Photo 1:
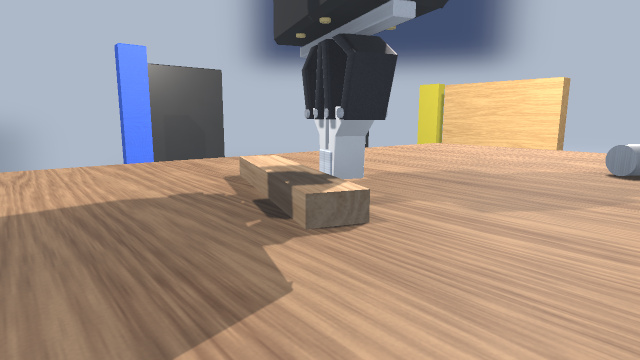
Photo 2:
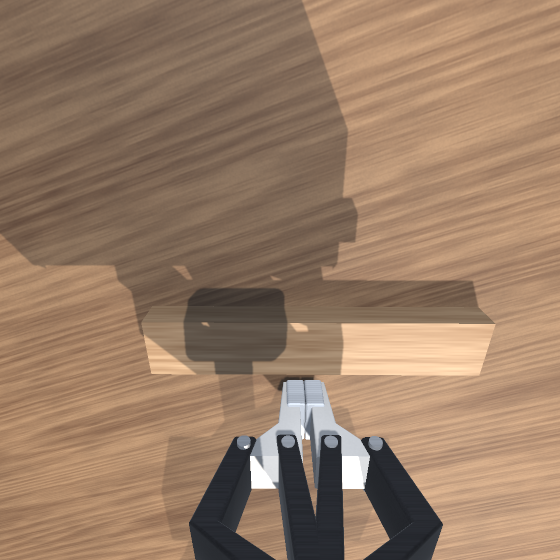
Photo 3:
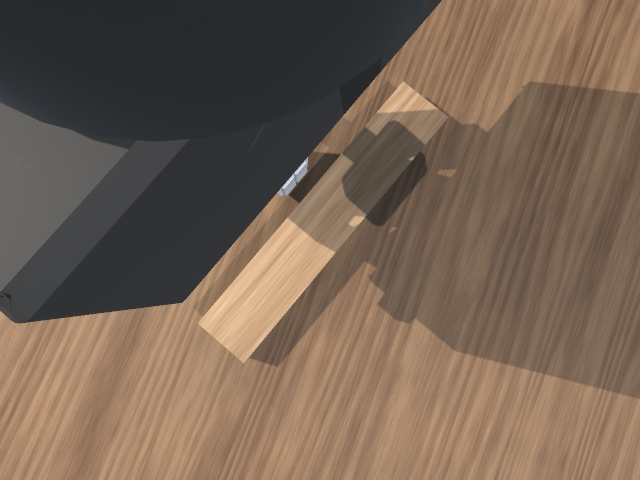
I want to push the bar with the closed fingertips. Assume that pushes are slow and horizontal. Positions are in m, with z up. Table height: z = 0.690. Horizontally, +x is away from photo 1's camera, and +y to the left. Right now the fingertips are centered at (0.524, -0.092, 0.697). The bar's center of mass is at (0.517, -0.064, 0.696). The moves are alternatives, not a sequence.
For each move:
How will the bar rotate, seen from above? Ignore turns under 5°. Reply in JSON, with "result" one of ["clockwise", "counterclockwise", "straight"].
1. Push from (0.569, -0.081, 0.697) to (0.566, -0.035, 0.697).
{"result": "counterclockwise"}
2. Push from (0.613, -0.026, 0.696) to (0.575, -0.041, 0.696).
{"result": "straight"}
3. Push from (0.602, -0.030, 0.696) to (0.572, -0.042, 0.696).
{"result": "straight"}
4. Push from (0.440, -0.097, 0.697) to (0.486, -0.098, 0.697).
{"result": "counterclockwise"}
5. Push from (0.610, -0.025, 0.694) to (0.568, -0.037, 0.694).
{"result": "straight"}
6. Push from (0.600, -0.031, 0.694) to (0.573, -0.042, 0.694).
{"result": "straight"}
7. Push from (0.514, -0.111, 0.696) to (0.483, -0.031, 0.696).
{"result": "clockwise"}
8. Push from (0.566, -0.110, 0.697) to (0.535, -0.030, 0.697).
{"result": "counterclockwise"}
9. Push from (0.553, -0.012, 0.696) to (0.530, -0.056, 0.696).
{"result": "clockwise"}
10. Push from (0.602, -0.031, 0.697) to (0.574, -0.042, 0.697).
{"result": "straight"}
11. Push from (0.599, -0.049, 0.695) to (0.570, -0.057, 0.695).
{"result": "straight"}
